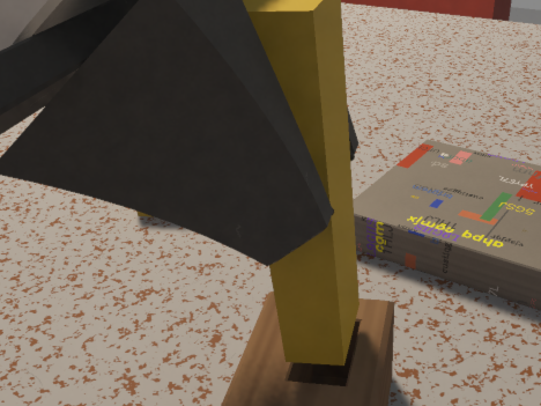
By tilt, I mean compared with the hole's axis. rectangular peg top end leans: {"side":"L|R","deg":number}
{"side":"L","deg":1.8}
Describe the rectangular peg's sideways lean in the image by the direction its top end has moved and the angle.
Left, 1.8°
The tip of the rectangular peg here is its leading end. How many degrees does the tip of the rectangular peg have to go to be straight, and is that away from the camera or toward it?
2.4°, away from the camera
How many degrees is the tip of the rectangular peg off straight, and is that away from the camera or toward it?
2.4°, toward the camera
